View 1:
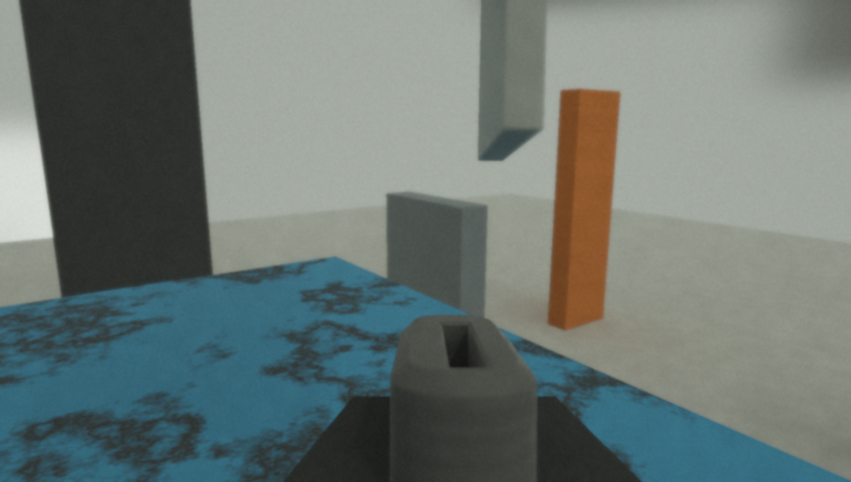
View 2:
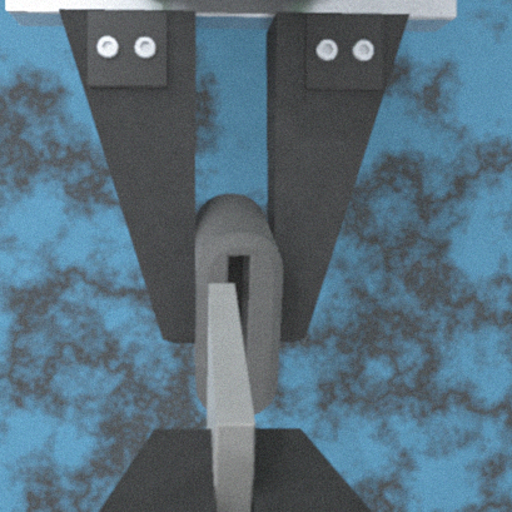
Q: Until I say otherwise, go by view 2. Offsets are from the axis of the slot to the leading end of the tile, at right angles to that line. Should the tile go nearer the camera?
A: No
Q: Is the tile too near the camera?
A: Yes
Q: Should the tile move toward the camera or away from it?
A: away
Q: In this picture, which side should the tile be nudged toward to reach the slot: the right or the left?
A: It should be nudged toward the right.
